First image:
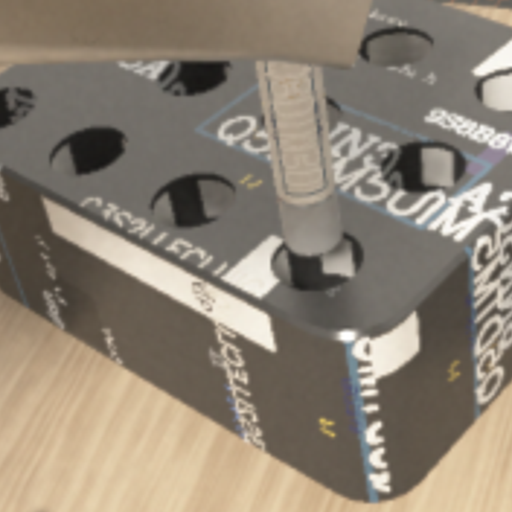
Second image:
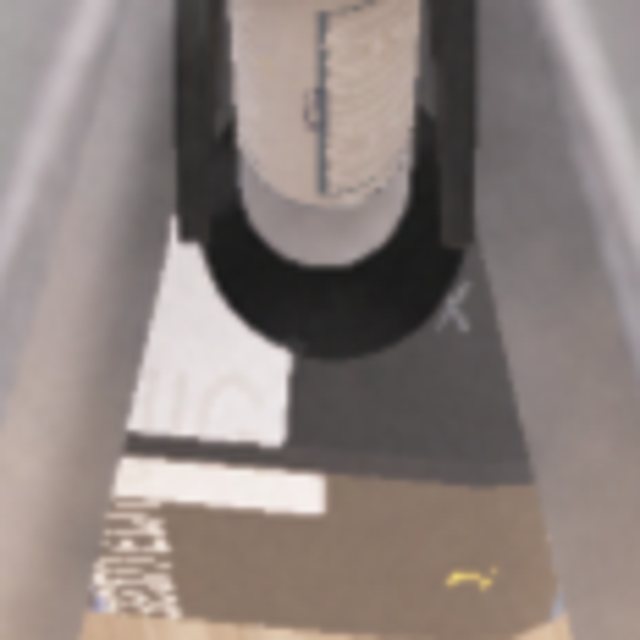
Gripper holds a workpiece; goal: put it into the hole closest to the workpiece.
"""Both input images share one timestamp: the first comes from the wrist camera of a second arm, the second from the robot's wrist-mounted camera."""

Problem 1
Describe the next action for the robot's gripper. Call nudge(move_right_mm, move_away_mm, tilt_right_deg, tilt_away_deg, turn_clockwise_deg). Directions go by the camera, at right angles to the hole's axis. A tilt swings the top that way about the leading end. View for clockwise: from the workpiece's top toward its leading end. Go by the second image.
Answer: nudge(0.5, -0.7, 0, 0, 0)

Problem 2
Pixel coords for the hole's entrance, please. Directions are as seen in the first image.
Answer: [316, 258]

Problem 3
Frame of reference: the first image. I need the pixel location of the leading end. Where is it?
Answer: [314, 240]

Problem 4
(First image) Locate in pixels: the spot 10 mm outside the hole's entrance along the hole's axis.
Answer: [310, 215]

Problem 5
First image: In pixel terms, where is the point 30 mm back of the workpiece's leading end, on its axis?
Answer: [293, 99]

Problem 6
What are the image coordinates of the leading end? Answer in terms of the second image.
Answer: [324, 181]

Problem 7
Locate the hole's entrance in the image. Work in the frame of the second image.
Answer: [333, 212]

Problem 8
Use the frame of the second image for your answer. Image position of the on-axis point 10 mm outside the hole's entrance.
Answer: [333, 158]

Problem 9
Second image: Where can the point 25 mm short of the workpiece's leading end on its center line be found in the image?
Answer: [325, 34]

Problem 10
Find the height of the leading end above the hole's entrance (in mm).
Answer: 3.6 mm

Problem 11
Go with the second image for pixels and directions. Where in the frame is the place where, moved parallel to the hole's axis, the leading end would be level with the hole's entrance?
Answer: [324, 200]

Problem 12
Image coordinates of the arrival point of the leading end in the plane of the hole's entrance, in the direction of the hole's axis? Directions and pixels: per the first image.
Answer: [316, 255]
